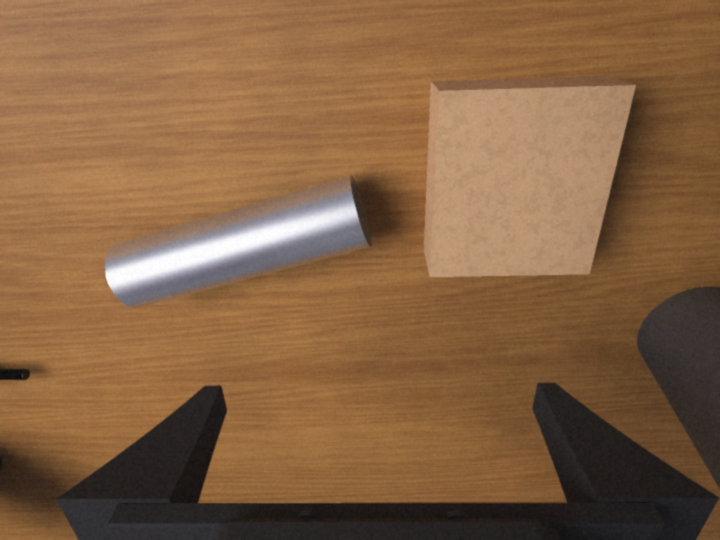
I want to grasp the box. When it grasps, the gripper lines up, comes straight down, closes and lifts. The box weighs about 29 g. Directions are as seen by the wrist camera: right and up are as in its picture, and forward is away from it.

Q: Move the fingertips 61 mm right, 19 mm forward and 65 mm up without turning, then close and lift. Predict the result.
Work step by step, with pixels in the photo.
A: Open fingertips: (402, 210) and (681, 205)
Their height above the table: 30 mm
Way in: clear.
Between the pads: nothing. They close 5 mm short of it.
Answer: The fingers miss it, and close on air.
